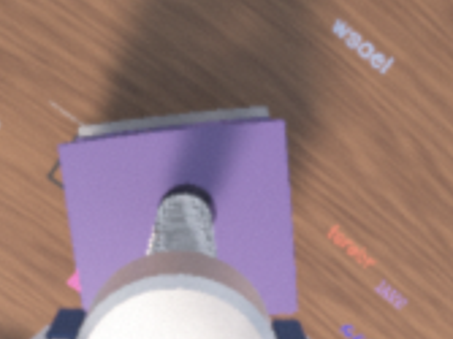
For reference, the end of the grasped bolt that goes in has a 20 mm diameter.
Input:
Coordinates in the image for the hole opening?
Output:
x=186, y=212

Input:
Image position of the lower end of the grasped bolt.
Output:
x=183, y=220

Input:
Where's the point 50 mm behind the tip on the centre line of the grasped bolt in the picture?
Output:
x=181, y=260

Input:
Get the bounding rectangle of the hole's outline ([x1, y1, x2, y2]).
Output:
[157, 183, 216, 241]

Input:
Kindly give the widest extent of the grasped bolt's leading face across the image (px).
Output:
51 px

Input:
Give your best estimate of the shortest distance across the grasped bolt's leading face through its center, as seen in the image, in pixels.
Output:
49 px

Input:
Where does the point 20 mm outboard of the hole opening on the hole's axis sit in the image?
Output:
x=187, y=222

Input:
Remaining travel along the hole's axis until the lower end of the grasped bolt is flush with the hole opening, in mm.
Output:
Hard to tell from nearly end-on: roughly 0 to 24 mm. A side view would settle it.

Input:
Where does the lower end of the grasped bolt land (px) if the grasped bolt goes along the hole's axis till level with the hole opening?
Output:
x=183, y=217

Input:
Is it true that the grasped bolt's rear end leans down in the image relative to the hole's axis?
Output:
Yes

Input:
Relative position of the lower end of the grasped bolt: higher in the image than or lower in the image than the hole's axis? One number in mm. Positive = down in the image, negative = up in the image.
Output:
1.7

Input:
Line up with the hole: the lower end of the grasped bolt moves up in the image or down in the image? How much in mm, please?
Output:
Up, 1.7 mm
